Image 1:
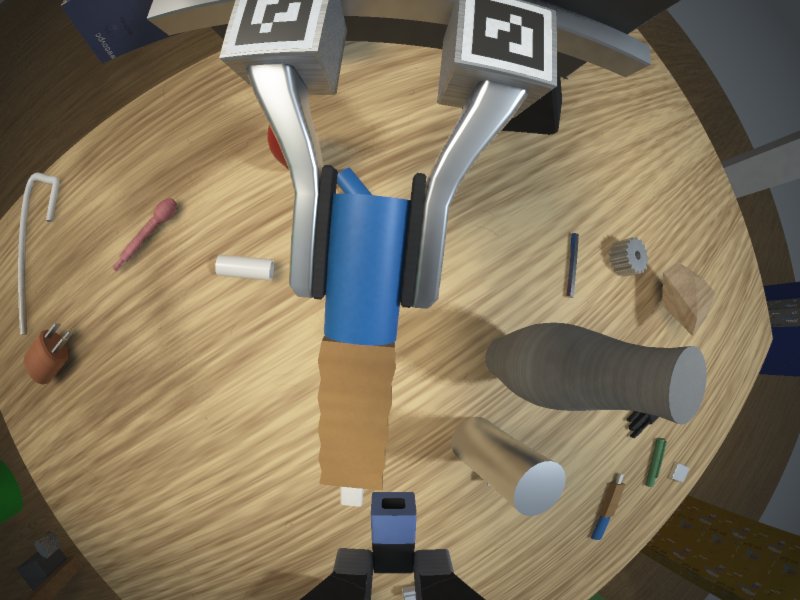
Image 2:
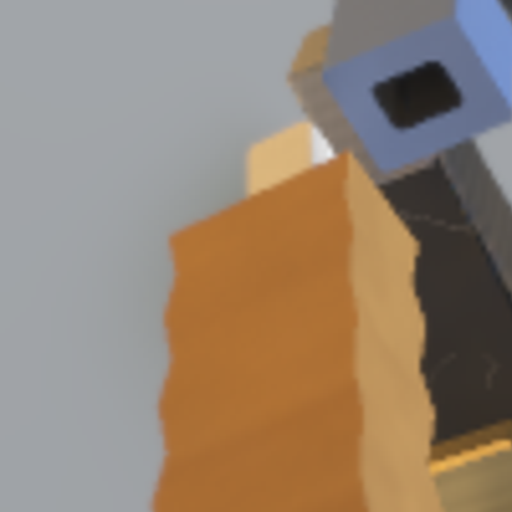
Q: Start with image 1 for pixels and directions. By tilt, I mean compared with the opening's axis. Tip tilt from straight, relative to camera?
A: 7° away from the camera.

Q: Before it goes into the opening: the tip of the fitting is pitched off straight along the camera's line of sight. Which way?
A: Away from the lens

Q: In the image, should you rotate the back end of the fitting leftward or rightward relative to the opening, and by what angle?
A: Leftward, 4°

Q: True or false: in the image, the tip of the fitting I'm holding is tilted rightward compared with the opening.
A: False

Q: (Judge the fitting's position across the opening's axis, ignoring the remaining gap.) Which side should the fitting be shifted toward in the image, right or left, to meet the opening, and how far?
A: Right, 10.1 mm

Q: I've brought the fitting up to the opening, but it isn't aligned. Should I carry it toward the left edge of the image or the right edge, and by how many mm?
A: The right edge, 10.1 mm
